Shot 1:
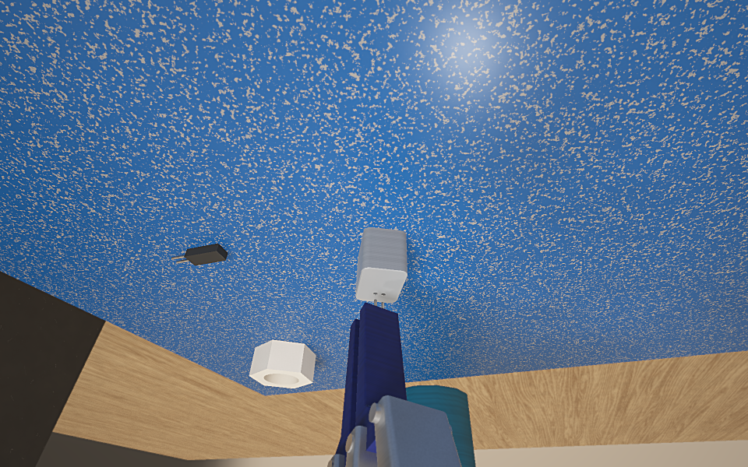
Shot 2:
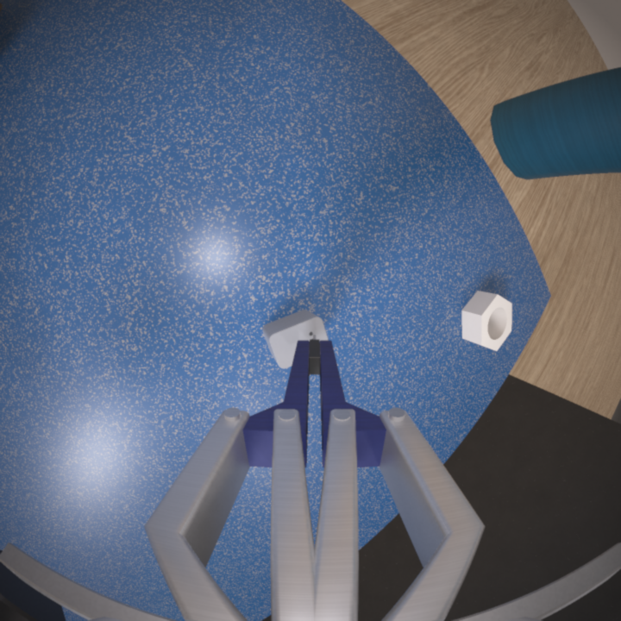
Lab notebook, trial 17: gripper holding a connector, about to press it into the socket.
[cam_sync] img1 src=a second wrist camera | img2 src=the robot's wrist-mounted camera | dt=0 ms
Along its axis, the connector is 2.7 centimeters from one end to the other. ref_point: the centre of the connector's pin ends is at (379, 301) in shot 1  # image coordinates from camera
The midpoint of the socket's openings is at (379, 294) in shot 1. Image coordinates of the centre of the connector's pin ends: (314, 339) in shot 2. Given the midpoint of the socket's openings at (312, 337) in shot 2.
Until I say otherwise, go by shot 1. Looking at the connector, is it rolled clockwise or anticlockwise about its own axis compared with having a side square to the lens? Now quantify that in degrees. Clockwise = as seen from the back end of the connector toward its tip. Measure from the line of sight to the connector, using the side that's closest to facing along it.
Hard to tell from this view: somewhere between 63° clockwise and 21° clockwise. A closer look or another angle would help.
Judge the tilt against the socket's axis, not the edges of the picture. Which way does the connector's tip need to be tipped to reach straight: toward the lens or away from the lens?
Toward the lens, by 20°.
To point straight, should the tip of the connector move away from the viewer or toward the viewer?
toward
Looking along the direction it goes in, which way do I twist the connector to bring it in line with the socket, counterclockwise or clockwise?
Twist it 16° counterclockwise.
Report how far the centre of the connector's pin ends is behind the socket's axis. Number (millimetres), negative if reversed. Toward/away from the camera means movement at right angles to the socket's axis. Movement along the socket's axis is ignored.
-0.1
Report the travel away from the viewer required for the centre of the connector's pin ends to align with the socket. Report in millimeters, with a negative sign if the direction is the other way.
0.1
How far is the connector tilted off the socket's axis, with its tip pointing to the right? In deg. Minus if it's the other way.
-1
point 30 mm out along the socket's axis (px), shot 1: (378, 361)
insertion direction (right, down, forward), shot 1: [0.03, -0.79, 0.61]
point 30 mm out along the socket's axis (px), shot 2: (335, 356)
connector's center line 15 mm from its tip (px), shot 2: (314, 353)
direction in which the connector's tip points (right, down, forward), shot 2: [0.00, -0.33, 0.94]
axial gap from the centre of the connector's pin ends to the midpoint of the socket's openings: 3.7 mm
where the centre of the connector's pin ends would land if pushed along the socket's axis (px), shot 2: (312, 337)
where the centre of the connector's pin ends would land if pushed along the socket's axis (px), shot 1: (379, 294)
